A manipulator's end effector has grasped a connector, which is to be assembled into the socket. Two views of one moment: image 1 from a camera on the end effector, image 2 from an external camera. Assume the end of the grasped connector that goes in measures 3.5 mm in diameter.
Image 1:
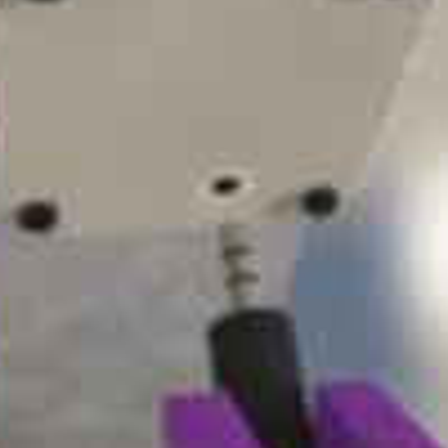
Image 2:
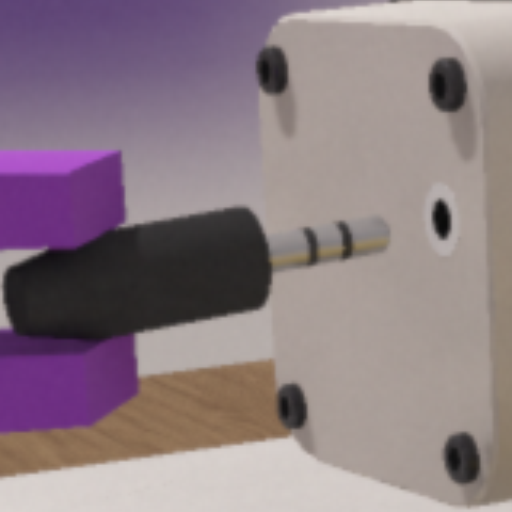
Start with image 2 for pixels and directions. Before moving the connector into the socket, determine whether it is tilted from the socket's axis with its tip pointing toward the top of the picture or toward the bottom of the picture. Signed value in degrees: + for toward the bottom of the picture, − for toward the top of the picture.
-2

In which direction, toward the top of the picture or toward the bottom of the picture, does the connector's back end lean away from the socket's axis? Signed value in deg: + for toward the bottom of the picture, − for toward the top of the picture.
2
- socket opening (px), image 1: [225, 185]
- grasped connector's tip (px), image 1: [230, 225]
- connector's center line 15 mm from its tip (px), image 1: [250, 338]
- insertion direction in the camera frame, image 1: [-0.10, -0.89, 0.45]
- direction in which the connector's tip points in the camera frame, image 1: [-0.06, -0.89, 0.46]
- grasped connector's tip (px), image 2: [384, 233]
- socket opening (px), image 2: [442, 219]
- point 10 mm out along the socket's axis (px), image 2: [346, 232]
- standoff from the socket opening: 6 mm
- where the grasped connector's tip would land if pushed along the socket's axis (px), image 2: [441, 225]
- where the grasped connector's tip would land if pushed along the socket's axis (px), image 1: [221, 184]

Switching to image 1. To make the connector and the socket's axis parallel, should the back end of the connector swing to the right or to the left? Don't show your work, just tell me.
right

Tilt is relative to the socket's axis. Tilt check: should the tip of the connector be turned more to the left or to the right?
left

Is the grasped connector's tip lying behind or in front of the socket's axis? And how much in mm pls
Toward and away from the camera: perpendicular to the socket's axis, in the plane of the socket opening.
0 mm

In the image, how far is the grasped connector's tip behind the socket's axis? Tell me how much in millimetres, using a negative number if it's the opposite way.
0
